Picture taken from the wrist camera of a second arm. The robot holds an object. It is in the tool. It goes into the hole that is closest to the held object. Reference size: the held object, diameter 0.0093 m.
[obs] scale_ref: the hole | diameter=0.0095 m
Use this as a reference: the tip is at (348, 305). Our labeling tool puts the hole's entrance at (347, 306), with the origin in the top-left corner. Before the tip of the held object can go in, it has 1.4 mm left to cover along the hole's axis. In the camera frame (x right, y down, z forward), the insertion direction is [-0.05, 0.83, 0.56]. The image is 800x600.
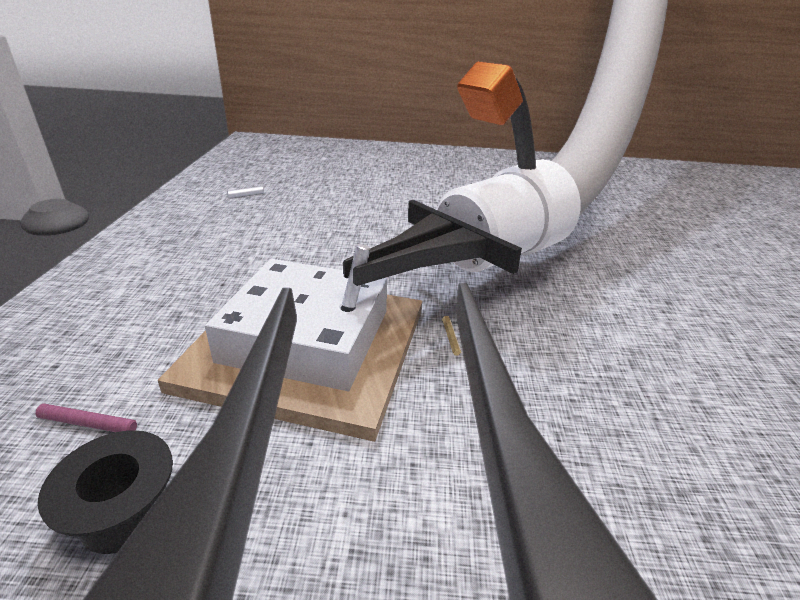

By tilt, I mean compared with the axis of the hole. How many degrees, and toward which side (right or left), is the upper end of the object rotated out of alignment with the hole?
14° to the right
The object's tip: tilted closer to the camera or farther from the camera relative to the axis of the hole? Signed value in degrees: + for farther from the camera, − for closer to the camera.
-12
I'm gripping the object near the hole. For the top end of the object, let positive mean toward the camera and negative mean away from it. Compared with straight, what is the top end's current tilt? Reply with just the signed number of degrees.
-12
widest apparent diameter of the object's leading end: 12 px
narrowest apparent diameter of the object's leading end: 5 px
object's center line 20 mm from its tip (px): (355, 277)
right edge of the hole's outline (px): (354, 306)
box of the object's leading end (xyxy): [342, 302, 354, 308]
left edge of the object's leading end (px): (342, 304)
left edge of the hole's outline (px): (340, 307)
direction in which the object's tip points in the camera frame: [-0.27, 0.90, 0.35]
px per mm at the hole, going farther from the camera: 0.9
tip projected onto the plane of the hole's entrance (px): (348, 307)
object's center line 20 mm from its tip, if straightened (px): (348, 279)
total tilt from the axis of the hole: 18°
